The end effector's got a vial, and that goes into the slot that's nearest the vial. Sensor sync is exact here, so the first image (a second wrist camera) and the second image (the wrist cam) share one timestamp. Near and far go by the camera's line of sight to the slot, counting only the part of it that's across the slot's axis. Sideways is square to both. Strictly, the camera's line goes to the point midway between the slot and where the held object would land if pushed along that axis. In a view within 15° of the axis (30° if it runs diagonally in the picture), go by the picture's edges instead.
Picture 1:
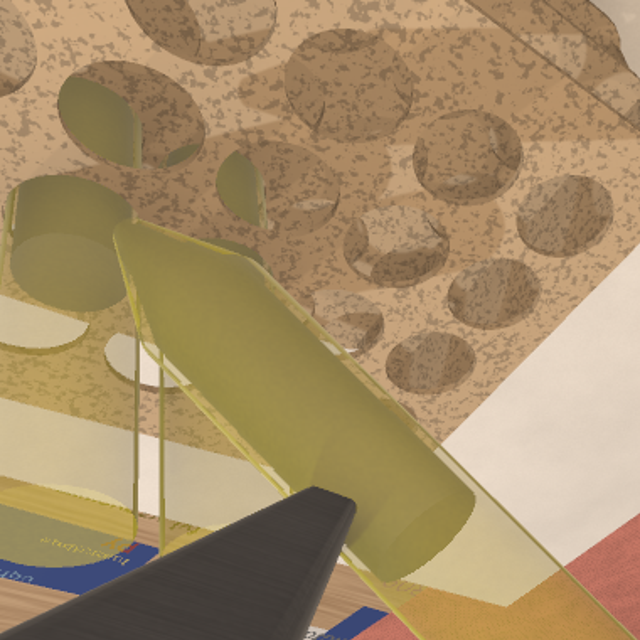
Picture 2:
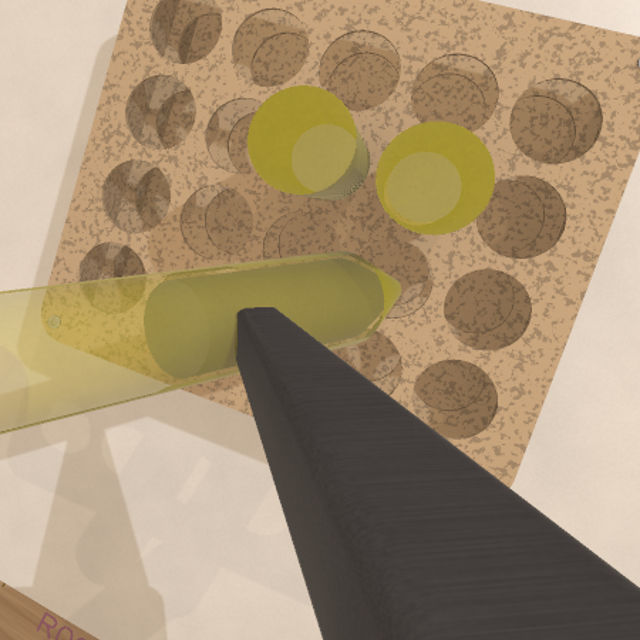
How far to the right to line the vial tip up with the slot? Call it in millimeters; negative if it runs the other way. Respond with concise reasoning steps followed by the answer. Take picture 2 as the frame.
Leading end at [391, 289], slot at [391, 279]
Gap along the axis ≈ 28.0 mm
Pushed straight in, it lands at [392, 278]
Its miss has a component of 1.1 px to the right
Scale that way ≈ 3.94 px/mm
Offset = 1.1 / 3.94 = 0.3 mm
=> -0.3

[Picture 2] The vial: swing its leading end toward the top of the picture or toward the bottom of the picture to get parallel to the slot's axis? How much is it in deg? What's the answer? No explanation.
Down, 2°

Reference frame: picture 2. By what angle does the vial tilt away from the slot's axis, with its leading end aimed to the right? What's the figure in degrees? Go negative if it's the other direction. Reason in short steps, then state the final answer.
Leading end at [391, 289]
50 mm back along its center line: [240, 317]
If it were straight, that would be at [390, 317]
The difference has a component of 153.8 px to the left
At about 5.69 px/mm, that's 153.8 / 5.69 = 27.0 mm
Its back end leans asin(27.0 / 50) = 33° that way, so its leading end points to the right
=> 33

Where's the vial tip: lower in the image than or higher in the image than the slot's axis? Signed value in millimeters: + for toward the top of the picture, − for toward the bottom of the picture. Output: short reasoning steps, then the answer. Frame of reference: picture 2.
Leading end at [391, 289], slot at [391, 279]
Gap along the axis ≈ 28.0 mm
Pushed straight in, it lands at [392, 278]
Its miss has a component of 0.1 px toward the top of the picture
Scale that way ≈ 3.77 px/mm
Offset = 0.1 / 3.77 = 0.0 mm
=> 0.0

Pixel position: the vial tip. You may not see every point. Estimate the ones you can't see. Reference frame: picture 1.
[129, 231]

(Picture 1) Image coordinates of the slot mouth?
[133, 121]

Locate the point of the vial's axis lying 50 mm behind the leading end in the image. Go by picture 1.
[349, 456]

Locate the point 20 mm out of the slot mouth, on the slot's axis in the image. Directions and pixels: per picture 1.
[132, 198]

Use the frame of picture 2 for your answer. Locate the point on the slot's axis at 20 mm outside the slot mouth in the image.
[390, 285]

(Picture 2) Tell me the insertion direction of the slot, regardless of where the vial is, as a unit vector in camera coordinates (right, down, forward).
[0.28, -0.06, 0.96]

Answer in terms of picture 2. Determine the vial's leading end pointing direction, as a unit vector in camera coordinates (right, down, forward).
[0.75, -0.08, 0.65]

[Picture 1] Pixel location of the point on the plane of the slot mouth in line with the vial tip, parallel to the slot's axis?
[131, 121]
